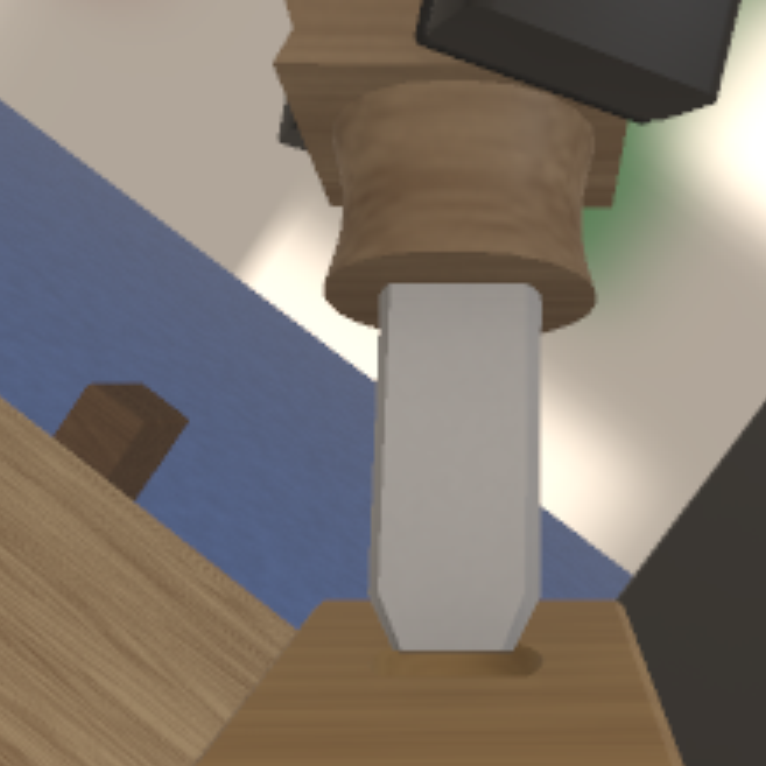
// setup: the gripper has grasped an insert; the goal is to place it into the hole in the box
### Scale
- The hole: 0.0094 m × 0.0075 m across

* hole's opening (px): (456, 660)
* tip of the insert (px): (453, 650)
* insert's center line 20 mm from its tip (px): (461, 291)
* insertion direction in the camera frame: [0.00, 1.00, 0.06]
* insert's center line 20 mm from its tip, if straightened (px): (451, 267)
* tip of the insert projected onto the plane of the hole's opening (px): (453, 671)
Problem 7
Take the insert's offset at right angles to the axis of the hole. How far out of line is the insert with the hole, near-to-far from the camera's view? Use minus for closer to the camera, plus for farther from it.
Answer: -1.9 mm
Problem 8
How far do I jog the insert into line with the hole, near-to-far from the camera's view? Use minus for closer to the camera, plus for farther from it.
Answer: +1.9 mm
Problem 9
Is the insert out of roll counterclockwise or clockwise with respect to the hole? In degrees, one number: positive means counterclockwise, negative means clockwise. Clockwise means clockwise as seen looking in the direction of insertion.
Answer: 0
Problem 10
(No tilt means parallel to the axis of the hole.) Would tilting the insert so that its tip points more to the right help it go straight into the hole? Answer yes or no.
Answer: yes
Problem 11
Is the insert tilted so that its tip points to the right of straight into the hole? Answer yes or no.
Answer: no
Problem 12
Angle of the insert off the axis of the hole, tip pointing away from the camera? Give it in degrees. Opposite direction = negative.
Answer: -18
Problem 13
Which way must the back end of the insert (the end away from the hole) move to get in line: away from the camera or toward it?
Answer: Toward it
